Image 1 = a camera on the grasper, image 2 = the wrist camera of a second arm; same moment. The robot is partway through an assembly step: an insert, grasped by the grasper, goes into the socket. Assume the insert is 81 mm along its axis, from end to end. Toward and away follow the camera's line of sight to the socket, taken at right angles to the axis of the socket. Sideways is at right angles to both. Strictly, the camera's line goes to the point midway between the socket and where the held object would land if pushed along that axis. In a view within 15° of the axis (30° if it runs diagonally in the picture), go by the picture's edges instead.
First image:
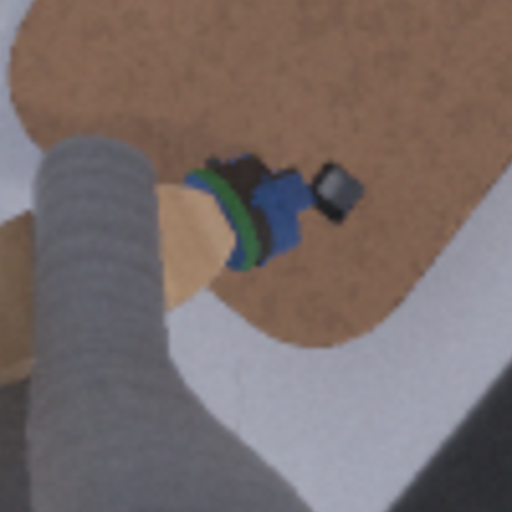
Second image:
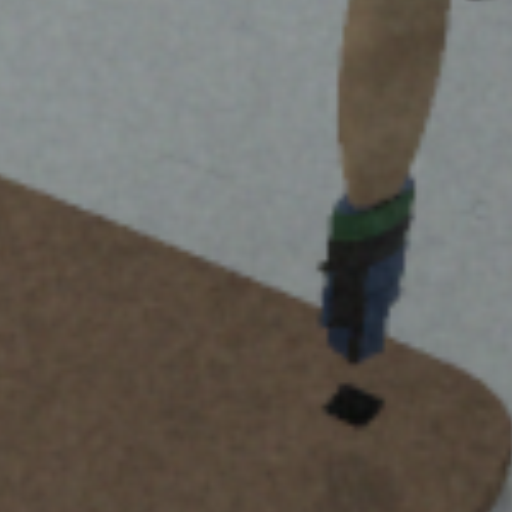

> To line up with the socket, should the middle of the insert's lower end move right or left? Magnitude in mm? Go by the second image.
Right, 0.7 mm
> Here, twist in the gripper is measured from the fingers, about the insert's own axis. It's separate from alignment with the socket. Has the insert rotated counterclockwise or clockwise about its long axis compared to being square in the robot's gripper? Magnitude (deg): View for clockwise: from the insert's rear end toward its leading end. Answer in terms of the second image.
Hard to tell from this view: somewhere between 30° clockwise and 1° clockwise. A closer look or another angle would help.
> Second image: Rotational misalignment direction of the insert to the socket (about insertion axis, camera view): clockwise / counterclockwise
clockwise
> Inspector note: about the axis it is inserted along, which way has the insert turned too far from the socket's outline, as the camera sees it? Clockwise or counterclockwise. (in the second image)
clockwise
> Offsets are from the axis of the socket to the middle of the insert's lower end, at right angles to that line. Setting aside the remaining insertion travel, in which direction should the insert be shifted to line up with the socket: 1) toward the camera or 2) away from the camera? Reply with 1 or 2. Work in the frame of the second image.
2
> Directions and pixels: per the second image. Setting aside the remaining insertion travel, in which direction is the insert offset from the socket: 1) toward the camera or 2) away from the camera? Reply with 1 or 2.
1
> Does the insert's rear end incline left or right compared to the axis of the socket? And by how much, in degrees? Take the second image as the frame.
0°
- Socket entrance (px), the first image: [333, 192]
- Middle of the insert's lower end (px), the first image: [288, 193]
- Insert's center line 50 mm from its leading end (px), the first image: [28, 294]
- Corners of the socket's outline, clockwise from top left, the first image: [328, 159], [366, 188], [338, 225], [301, 196]
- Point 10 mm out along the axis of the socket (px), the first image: [299, 206]
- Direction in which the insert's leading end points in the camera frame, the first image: [0.45, -0.16, 0.88]
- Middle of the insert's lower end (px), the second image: [354, 346]
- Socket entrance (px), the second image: [354, 406]
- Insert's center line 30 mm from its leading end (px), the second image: [388, 84]
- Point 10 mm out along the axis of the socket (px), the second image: [364, 330]
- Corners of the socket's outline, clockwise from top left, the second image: [344, 383], [385, 401], [363, 429], [322, 410]
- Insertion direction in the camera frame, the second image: [-0.05, 0.58, 0.81]
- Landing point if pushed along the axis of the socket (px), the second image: [345, 416]
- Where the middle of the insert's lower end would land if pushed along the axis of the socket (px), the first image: [320, 181]
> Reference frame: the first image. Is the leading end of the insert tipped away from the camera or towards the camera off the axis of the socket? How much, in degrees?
0°
